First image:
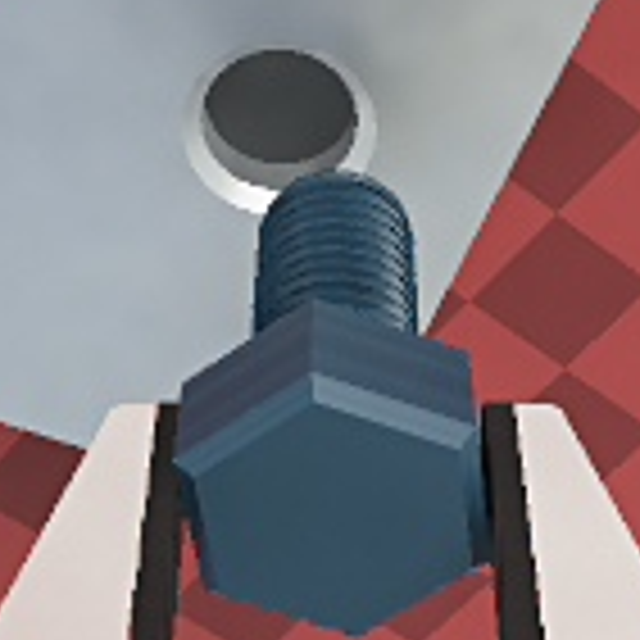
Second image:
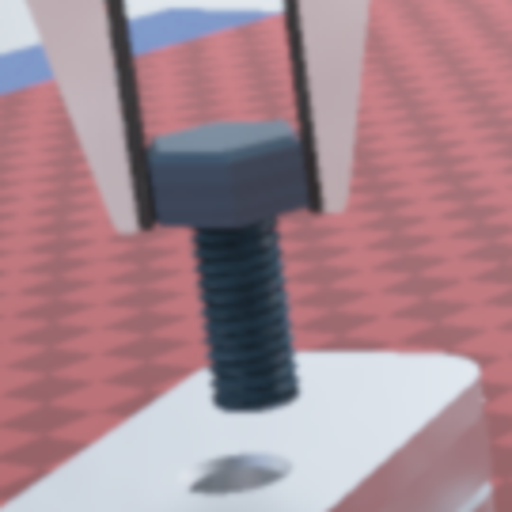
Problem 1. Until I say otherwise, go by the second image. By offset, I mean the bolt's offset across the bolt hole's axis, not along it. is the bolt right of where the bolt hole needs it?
yes
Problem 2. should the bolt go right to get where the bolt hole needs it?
no
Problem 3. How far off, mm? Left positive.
-4 mm
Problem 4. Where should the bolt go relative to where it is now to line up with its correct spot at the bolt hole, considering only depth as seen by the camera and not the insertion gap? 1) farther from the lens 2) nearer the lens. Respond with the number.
1
